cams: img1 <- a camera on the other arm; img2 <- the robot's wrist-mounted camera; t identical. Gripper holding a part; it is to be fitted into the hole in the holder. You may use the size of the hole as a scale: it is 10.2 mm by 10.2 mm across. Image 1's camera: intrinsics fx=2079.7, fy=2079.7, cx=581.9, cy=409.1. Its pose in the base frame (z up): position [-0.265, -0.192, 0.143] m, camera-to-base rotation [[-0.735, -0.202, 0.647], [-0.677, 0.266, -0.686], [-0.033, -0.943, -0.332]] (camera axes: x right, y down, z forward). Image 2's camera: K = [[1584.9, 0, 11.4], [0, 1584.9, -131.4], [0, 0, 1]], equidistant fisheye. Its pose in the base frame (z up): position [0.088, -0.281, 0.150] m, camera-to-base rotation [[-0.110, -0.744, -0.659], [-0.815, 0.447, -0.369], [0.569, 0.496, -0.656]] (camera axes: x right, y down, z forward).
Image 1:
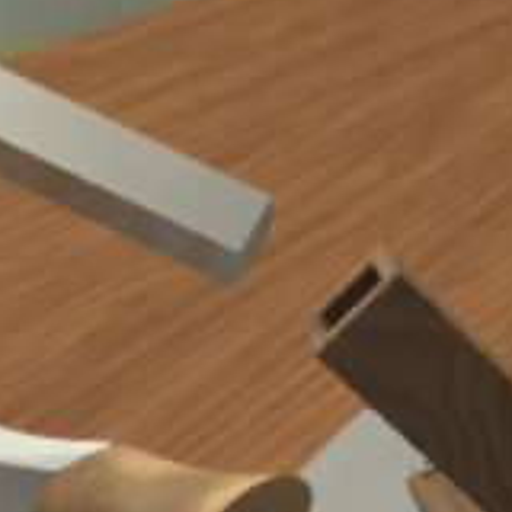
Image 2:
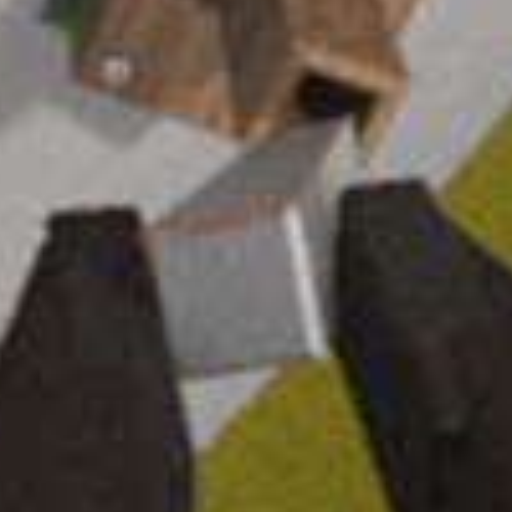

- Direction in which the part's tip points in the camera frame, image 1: [0.90, 0.43, 0.03]
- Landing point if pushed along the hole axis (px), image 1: (330, 314)
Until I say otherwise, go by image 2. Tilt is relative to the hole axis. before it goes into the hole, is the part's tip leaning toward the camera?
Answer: no
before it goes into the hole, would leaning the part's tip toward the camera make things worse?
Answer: no
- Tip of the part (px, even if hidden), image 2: (315, 168)
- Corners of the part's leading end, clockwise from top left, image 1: (273, 205), (267, 236), (240, 283), (245, 253)
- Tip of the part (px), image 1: (256, 245)
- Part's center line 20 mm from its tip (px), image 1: (119, 179)
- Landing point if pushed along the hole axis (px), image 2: (301, 107)
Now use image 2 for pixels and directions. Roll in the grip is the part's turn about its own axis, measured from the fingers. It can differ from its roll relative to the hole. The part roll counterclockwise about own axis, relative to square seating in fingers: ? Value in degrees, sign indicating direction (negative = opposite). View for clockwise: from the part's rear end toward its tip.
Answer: 7
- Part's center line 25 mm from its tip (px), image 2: (299, 192)
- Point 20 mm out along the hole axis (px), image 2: (348, 208)
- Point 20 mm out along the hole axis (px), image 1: (240, 195)
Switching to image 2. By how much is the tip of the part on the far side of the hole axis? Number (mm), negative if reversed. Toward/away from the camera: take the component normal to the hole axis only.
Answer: -2
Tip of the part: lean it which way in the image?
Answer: Left
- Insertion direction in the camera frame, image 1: [0.66, 0.64, 0.39]
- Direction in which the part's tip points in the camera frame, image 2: [0.25, 0.09, 0.96]
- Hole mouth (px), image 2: (325, 117)
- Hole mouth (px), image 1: (347, 297)
